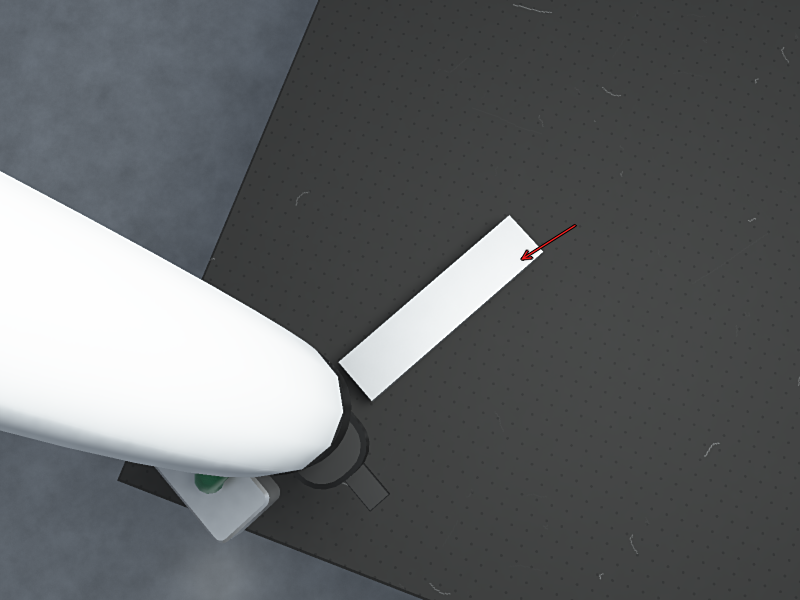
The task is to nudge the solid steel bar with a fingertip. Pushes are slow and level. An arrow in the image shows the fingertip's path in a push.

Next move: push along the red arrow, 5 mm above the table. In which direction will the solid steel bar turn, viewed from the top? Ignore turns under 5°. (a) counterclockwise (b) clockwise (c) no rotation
c
